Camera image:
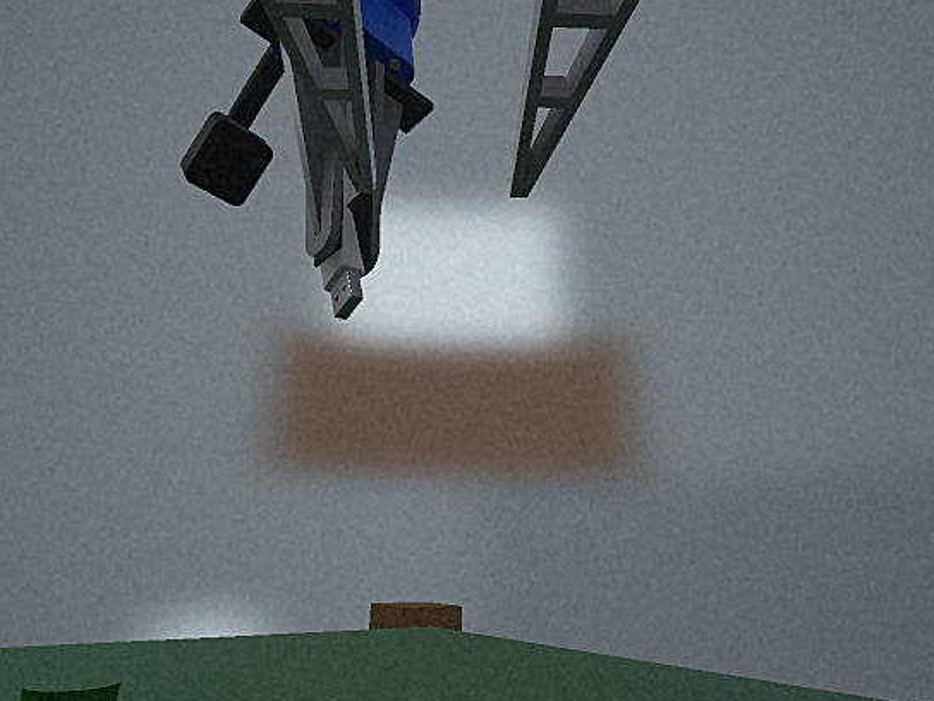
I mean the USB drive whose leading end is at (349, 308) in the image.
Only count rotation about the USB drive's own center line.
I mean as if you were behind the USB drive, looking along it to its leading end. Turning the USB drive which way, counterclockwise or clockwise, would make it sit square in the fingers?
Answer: counterclockwise

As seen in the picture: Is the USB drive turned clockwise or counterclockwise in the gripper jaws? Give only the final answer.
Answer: counterclockwise
